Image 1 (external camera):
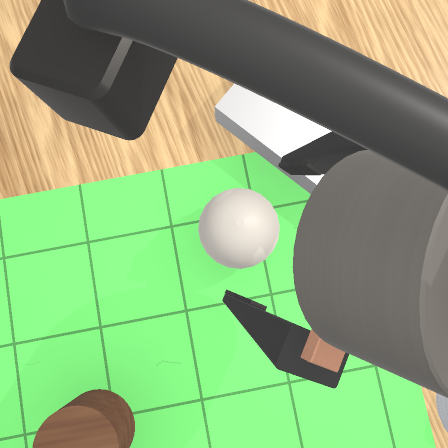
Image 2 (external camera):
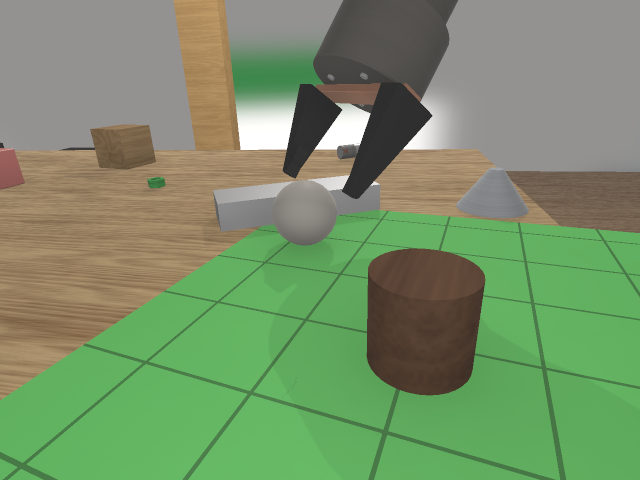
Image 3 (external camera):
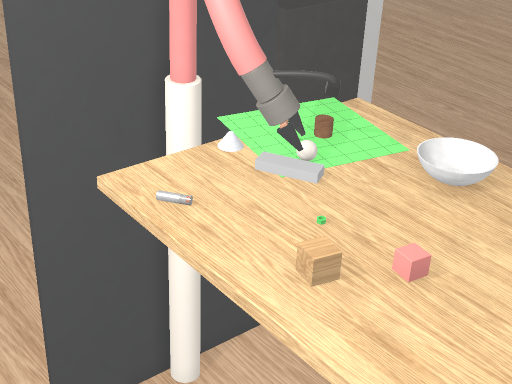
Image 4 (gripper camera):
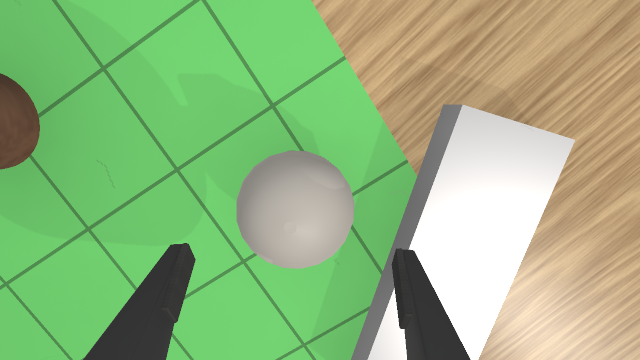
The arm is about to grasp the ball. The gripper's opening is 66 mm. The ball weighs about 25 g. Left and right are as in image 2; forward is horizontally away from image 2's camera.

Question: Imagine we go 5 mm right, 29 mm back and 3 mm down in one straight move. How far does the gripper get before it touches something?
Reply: About 21 mm
